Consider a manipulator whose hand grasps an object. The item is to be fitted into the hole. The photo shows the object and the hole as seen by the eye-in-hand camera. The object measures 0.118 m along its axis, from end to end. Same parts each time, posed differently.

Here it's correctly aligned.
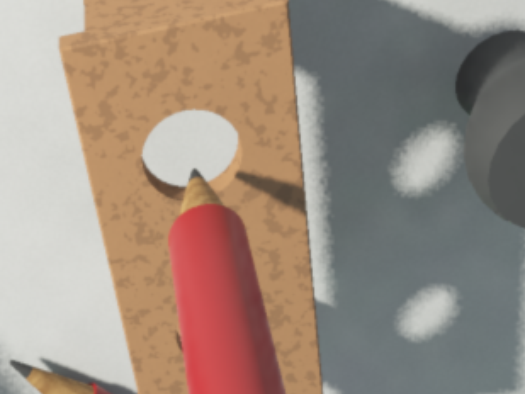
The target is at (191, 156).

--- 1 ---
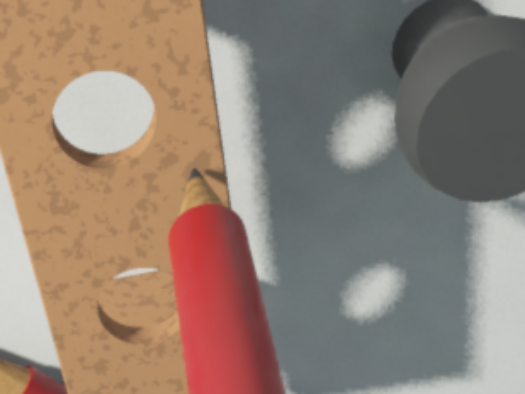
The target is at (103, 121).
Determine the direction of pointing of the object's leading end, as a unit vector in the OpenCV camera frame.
[0.00, -0.64, 0.77]
